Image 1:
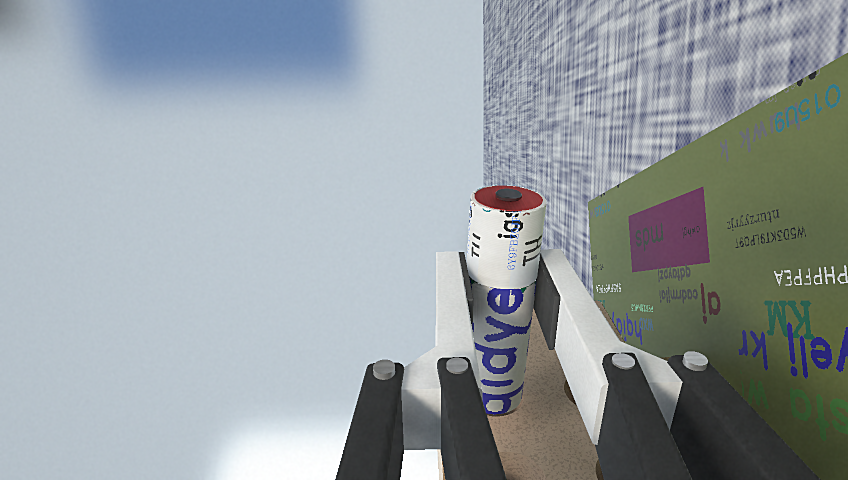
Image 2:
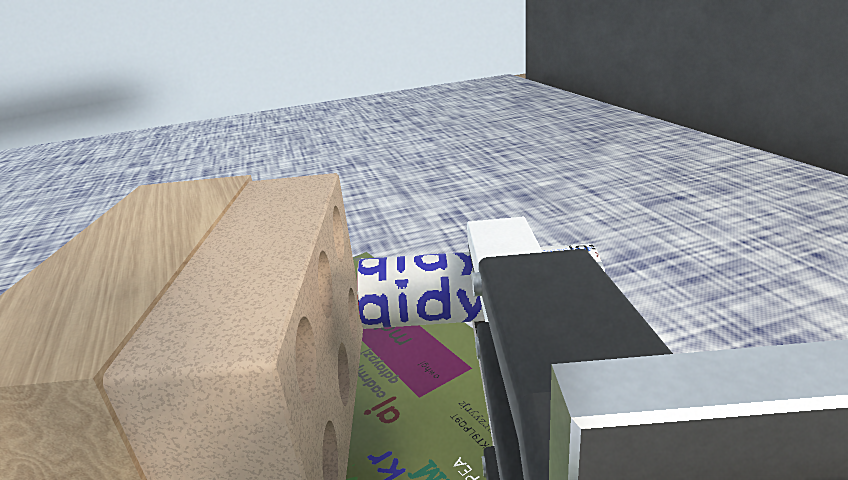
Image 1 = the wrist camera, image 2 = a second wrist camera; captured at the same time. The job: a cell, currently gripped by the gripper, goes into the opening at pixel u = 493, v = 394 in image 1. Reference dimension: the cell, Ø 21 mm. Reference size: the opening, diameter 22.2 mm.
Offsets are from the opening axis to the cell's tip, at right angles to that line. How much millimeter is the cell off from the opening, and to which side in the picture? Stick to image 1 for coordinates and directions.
1 mm to the left

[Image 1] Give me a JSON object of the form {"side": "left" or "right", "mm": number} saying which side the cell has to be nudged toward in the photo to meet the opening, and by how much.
{"side": "right", "mm": 1}

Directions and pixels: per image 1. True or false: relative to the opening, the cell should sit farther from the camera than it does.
True

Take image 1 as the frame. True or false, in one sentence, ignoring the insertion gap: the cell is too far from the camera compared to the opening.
False, it is not too far from the camera.

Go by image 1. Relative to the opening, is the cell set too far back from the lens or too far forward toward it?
Too far forward toward the lens, 14 mm.

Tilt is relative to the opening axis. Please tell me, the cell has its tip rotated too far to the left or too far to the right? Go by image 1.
Too far to the left.

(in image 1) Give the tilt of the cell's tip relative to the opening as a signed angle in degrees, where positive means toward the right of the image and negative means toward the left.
-2°

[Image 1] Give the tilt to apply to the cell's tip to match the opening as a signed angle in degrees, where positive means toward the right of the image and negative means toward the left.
+2°
